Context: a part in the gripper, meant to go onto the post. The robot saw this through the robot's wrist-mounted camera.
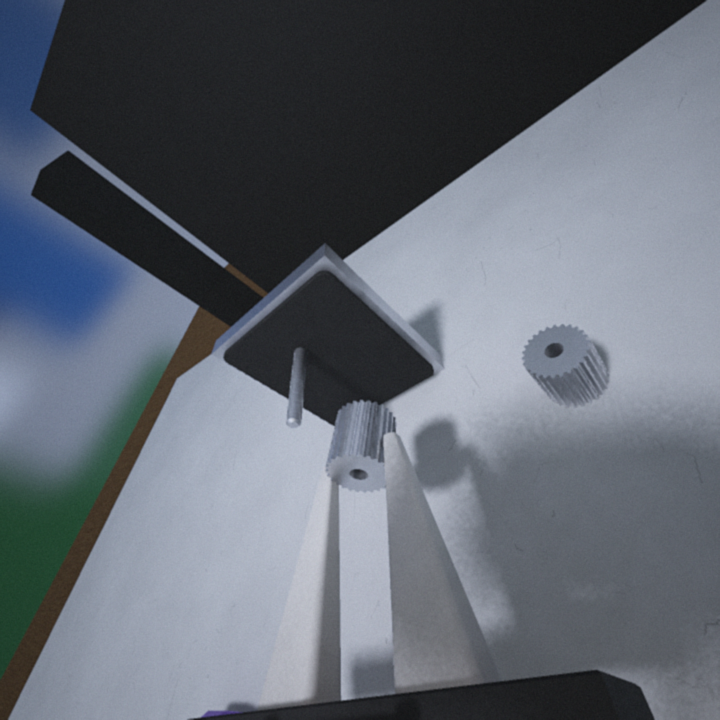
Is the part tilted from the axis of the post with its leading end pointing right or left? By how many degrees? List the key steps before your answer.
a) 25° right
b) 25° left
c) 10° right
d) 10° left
Leading end at (366, 420)
20 mm back along its center line: (359, 468)
If it were straight, that would be at (370, 471)
The difference has a component of 10.7 px left
At about 3.07 px/mm, that's 10.7 / 3.07 = 3.5 mm
Its back end leans asin(3.5 / 20) = 10° that way, so its leading end points right
Answer: c

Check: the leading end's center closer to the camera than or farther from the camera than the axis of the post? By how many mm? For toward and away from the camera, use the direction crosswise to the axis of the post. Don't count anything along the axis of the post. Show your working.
Leading end at (366, 420), post at (293, 425)
Gap along the axis ≈ 3.2 mm
Pushed straight on, it lands at (366, 413)
Its miss has a component of 11.9 px closer to the camera
Scale that way ≈ 1.59 px/mm
Offset = 11.9 / 1.59 = 7.5 mm
Answer: 7.5 mm closer

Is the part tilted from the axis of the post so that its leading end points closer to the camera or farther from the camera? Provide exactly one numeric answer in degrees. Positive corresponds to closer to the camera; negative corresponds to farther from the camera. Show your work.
Leading end at (366, 420)
20 mm back along its center line: (359, 468)
If it were straight, that would be at (370, 471)
The difference has a component of 2.0 px closer to the camera
At about 1.55 px/mm, that's 2.0 / 1.55 = 1.3 mm
Its back end leans asin(1.3 / 20) = 4° that way, so its leading end points farther from the camera
Answer: -4
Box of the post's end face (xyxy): [288, 422, 298, 428]
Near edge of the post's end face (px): (293, 422)
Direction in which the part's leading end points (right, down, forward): [0.12, -0.64, 0.76]
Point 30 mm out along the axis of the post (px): (285, 503)
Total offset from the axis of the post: 28.1 mm
